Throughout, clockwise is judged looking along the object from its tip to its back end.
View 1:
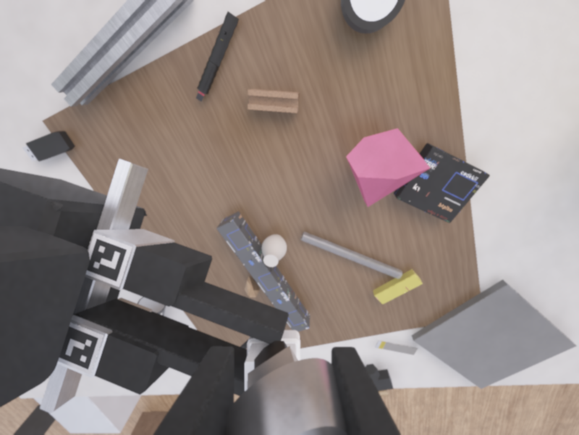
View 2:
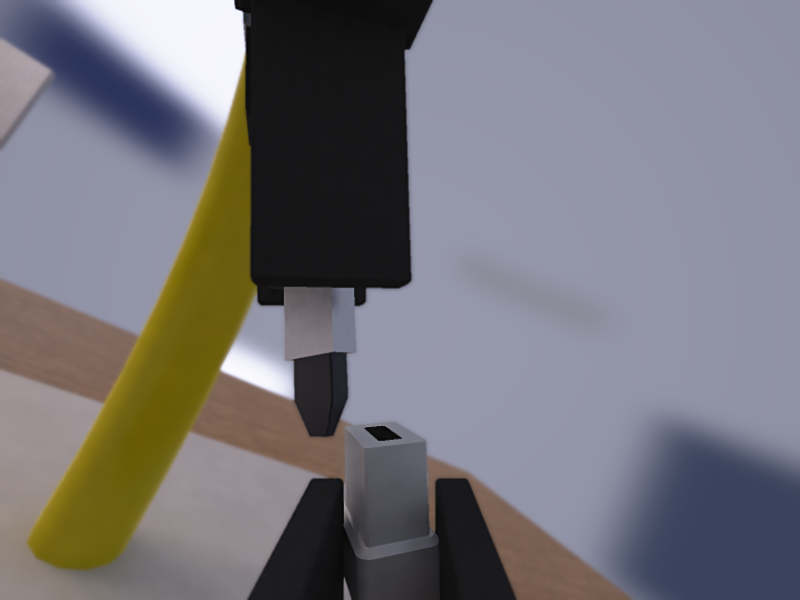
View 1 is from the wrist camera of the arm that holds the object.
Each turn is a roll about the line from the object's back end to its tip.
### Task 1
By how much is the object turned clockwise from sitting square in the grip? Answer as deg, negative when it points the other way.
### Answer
31
